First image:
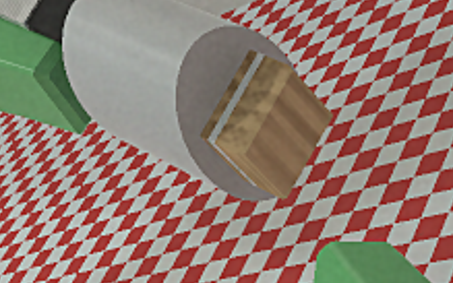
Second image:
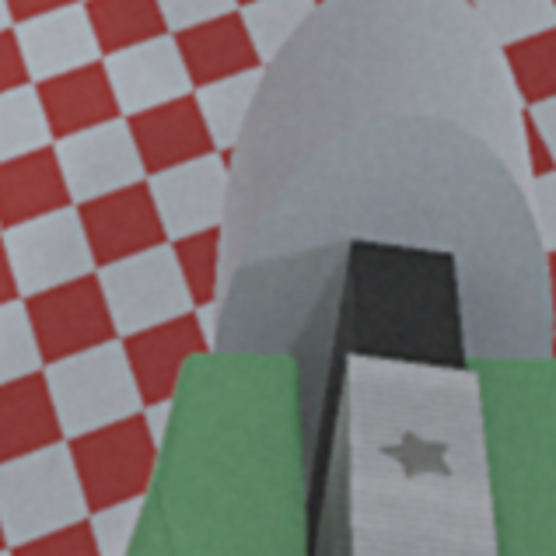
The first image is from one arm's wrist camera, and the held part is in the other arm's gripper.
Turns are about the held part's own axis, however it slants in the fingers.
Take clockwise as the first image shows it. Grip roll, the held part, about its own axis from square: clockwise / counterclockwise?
counterclockwise
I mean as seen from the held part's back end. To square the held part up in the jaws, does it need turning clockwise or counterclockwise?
counterclockwise
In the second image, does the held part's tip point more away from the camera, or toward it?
away
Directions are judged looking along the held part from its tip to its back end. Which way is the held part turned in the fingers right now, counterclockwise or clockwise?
counterclockwise
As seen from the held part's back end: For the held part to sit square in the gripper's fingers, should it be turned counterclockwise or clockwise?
counterclockwise
